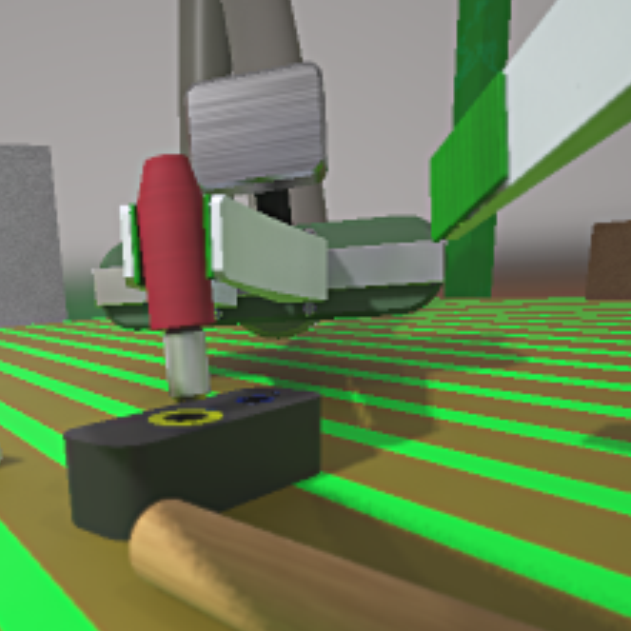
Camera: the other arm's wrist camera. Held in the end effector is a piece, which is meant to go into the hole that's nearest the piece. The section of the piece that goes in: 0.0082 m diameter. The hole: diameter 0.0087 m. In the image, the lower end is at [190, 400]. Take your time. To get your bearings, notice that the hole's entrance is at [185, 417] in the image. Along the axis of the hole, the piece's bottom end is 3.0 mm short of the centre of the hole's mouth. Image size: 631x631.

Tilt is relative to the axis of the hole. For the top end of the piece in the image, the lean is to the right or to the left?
left
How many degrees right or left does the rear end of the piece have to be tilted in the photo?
3° right.
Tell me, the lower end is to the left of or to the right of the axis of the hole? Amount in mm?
1.2 mm right
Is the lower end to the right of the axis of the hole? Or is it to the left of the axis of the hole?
Right
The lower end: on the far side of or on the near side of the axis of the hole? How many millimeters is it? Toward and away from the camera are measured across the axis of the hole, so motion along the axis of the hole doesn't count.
Can't tell exactly from this view: somewhere between 2.0 mm to the near side and 10.0 mm to the far side. A closer look or another angle would help.
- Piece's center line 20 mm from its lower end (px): [179, 295]
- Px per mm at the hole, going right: 5.2
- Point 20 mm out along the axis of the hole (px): [179, 311]
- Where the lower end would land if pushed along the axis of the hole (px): [191, 415]
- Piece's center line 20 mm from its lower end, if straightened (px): [185, 294]
